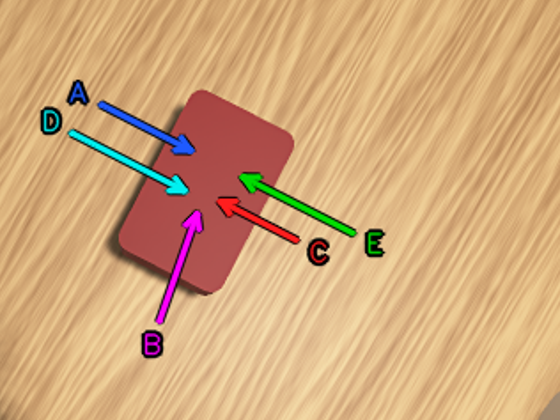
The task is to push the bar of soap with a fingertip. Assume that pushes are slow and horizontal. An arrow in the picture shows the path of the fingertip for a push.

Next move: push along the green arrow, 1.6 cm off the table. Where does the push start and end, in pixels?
From (352, 233) to (243, 177)

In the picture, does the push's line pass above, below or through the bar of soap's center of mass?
Above it

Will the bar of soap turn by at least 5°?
Yes
